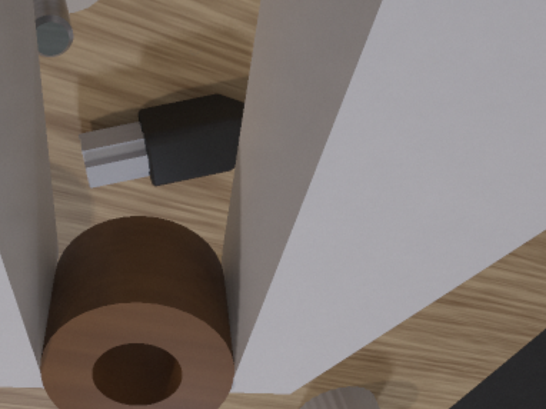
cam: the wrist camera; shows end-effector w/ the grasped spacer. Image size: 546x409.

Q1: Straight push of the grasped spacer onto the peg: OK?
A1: Not yet. Swing the grasped spacer's tail end 10 degrees right and 10 degrees away from the camera, pivoting on its leading end. Move the grasped spacer 4.5 mm left and 6.4 mm towards the camera. Then guide it straight on.
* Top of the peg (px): (50, 39)
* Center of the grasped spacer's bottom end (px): (139, 284)
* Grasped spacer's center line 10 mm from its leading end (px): (137, 347)
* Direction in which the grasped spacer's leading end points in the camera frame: [0.02, -0.63, 0.77]
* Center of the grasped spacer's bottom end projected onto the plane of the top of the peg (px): (89, 71)
